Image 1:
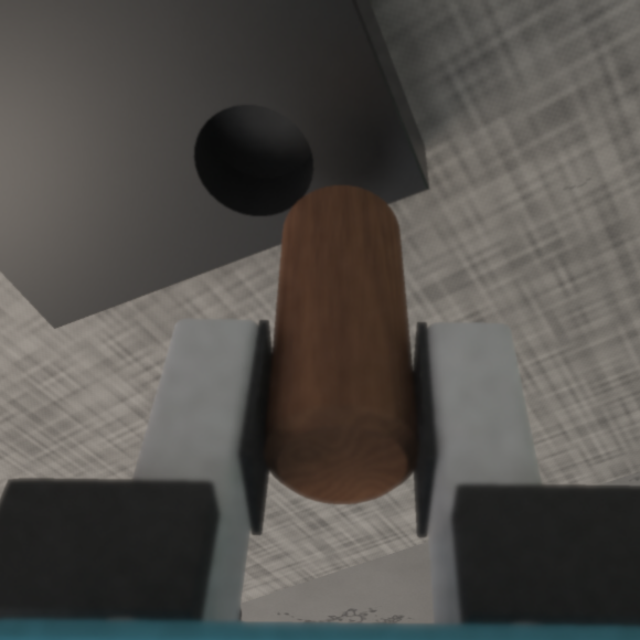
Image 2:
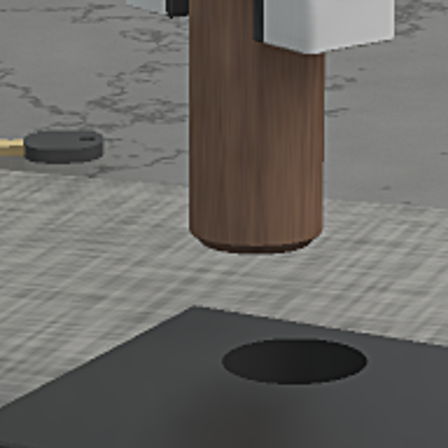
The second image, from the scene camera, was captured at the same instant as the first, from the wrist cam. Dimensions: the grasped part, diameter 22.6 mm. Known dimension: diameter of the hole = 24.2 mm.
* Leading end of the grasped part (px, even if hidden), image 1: [341, 231]
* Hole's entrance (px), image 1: [254, 163]
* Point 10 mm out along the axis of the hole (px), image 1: [248, 189]
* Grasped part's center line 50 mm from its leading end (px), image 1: [342, 426]
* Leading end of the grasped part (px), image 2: [255, 241]
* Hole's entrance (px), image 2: [294, 360]
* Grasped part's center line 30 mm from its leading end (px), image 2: [257, 63]
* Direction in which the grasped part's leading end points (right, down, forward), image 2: [0.01, 0.94, 0.35]
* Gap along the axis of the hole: 15.4 mm
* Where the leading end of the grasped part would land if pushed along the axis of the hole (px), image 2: [256, 328]
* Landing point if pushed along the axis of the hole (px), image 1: [343, 190]
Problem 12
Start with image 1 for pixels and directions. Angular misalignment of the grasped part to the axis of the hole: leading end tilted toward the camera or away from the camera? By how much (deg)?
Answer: Toward, 2°
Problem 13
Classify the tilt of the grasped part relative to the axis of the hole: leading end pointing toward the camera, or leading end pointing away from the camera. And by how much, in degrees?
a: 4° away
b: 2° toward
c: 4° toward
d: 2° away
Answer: b
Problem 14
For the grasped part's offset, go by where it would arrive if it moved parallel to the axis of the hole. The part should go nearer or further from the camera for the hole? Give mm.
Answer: Nearer, 2.7 mm.
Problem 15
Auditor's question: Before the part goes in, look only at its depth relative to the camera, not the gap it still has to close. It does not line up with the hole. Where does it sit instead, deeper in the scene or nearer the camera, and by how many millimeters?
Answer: Deeper in the scene, 2.7 mm
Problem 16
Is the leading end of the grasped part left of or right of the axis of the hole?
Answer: Right
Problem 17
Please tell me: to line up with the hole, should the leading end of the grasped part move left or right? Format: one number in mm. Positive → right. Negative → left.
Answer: -18.7
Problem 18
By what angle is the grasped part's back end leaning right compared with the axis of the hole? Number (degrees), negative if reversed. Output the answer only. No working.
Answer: 2
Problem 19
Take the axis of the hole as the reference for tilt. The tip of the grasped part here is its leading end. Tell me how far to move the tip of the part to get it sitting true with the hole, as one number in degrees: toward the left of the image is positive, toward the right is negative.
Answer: -2°
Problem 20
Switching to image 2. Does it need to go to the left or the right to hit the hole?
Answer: right
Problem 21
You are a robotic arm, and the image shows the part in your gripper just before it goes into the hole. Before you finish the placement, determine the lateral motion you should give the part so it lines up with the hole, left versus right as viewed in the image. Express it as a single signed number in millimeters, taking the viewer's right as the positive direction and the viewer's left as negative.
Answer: +6.5 mm
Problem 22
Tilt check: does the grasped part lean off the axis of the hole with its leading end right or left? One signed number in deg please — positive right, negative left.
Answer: -1
